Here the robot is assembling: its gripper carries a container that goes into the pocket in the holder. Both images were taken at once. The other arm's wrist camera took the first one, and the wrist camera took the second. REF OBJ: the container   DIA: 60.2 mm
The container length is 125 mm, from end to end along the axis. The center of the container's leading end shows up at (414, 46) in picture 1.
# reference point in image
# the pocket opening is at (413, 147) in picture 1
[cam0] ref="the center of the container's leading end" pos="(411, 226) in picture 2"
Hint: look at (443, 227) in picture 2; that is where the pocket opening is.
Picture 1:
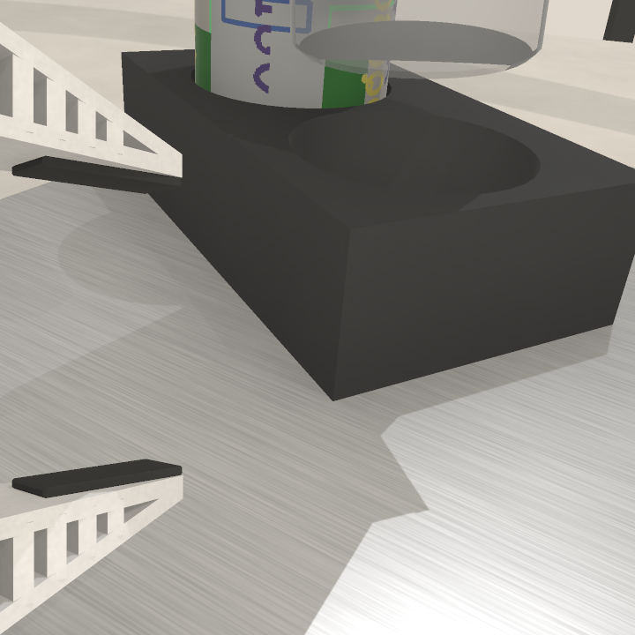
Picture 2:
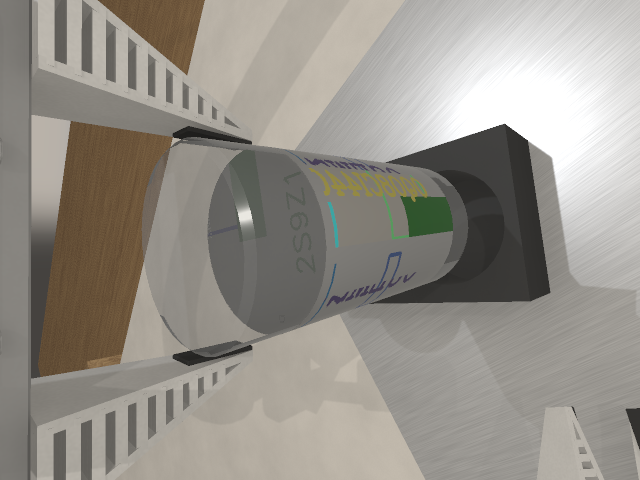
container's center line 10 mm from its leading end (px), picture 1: (416, 2)
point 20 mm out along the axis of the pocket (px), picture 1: (424, 66)
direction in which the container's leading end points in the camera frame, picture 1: [0.00, 0.84, 0.54]
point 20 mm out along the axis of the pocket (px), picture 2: (425, 226)
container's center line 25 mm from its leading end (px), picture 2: (384, 229)
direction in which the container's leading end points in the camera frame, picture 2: [0.69, -0.08, 0.72]
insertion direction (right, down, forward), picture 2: [0.69, 0.00, 0.72]
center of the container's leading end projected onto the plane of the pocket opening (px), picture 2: (431, 227)
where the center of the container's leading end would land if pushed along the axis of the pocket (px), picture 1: (401, 138)
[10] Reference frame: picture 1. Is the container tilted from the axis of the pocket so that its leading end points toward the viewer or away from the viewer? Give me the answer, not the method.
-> away
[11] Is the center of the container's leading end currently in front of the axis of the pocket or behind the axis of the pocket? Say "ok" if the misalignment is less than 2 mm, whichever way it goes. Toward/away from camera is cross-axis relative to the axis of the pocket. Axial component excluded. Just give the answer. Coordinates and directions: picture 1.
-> behind
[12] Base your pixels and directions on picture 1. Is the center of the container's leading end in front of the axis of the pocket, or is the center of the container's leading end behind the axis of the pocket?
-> behind
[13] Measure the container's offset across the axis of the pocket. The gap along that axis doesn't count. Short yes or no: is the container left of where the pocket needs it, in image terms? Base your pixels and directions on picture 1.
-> Yes
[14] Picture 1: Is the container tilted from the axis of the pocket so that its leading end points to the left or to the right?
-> right
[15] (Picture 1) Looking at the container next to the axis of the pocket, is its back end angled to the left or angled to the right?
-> left
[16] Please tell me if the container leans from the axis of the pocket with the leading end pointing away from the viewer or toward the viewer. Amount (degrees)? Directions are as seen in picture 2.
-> 1 deg away
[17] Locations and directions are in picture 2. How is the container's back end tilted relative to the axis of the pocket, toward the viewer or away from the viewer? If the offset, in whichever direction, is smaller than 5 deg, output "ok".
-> ok
